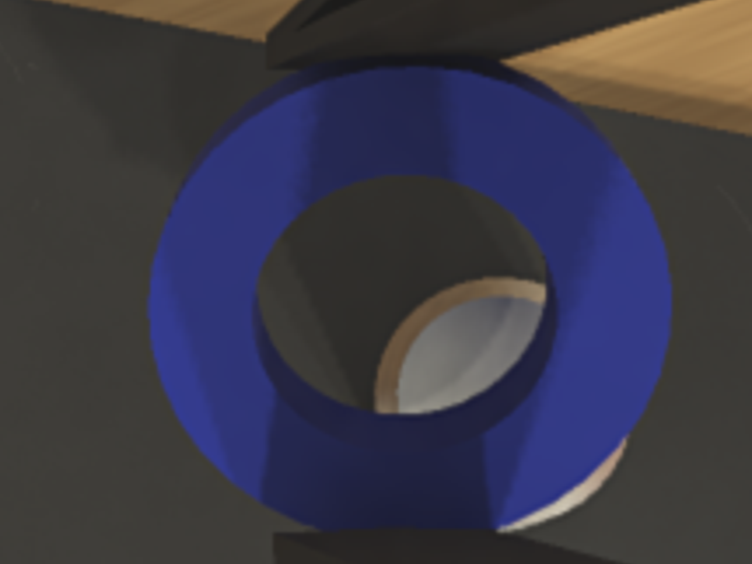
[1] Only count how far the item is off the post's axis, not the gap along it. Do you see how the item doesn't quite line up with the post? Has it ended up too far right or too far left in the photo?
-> It's ended up too far left.
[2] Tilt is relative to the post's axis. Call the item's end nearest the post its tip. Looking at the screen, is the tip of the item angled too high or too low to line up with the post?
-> Too high
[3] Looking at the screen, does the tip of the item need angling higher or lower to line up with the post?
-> Lower
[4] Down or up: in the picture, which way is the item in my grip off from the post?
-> up
